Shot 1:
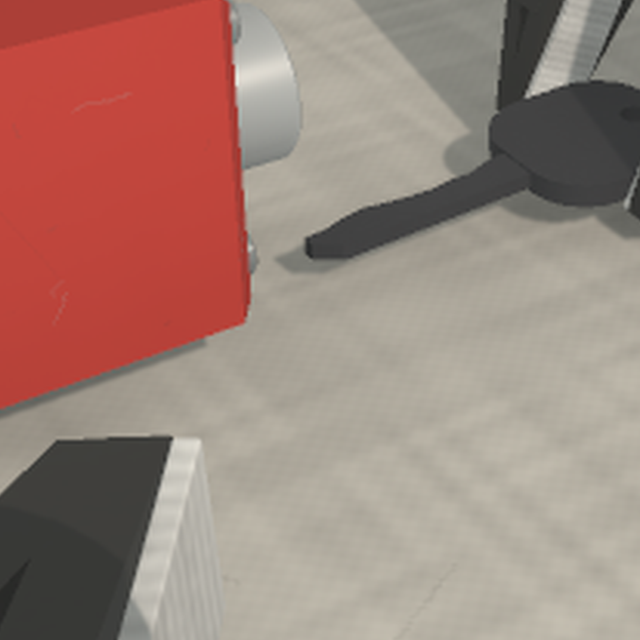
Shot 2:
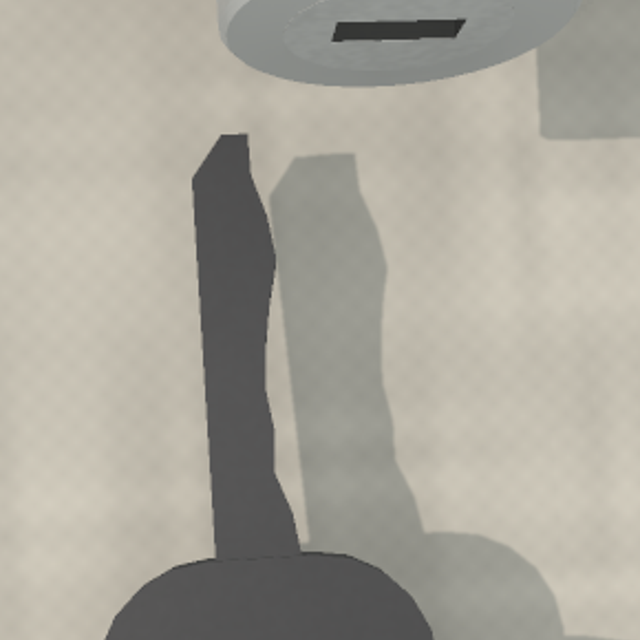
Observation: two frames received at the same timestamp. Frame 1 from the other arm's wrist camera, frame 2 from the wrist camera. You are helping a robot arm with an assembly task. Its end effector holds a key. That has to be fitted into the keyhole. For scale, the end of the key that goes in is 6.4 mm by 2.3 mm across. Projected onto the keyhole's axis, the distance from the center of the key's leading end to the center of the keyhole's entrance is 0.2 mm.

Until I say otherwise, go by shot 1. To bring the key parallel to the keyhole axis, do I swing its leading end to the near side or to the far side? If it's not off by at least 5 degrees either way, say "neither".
neither

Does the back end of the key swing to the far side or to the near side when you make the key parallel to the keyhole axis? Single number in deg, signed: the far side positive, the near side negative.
1

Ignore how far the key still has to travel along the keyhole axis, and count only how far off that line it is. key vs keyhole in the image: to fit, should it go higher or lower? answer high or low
high

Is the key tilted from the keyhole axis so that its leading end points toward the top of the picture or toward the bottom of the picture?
Down

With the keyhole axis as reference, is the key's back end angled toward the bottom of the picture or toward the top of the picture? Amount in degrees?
Up, 2 degrees

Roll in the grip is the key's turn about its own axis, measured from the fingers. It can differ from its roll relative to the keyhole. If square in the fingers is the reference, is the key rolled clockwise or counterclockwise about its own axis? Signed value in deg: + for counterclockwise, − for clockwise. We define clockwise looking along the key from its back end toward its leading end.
0
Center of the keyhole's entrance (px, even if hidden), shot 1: (263, 79)
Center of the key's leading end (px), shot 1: (308, 249)
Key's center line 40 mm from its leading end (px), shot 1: (576, 146)
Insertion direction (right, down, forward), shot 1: [-0.80, 0.23, -0.55]
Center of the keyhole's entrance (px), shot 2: (397, 30)
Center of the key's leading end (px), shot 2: (234, 139)
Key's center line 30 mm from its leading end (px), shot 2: (260, 552)
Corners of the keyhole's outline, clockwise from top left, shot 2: (336, 21), (467, 18), (455, 38), (330, 41)
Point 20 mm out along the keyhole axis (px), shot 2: (416, 398)
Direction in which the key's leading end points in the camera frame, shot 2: [-0.06, -1.00, 0.02]
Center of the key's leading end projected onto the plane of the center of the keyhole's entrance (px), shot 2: (234, 136)
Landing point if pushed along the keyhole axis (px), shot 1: (306, 249)

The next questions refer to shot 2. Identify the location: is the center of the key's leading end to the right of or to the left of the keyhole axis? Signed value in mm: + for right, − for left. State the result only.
-10.5

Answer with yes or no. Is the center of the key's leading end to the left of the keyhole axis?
Yes

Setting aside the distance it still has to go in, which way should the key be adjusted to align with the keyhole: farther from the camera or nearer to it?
Nearer

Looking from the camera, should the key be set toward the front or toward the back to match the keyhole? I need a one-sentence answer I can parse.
It should be set toward the front.
